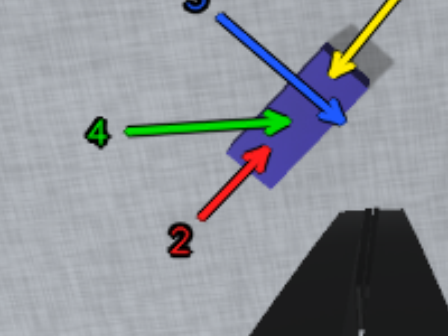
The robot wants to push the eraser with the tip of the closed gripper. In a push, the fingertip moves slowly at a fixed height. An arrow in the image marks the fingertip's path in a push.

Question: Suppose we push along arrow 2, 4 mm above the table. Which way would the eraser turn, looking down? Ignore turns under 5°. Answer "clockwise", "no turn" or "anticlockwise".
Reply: no turn
